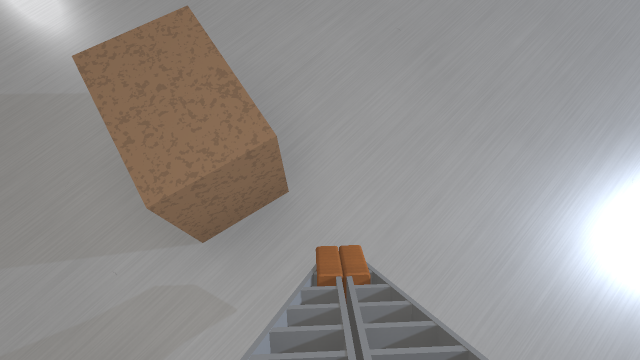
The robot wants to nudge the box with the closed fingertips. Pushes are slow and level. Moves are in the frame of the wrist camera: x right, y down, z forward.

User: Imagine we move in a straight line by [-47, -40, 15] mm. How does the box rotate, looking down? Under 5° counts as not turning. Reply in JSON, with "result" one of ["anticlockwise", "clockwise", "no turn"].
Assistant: {"result": "no turn"}

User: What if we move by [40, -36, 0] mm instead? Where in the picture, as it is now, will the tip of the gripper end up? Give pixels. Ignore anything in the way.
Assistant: [437, 177]

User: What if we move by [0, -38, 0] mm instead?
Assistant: [338, 171]

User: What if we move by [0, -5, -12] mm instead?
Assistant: [340, 261]
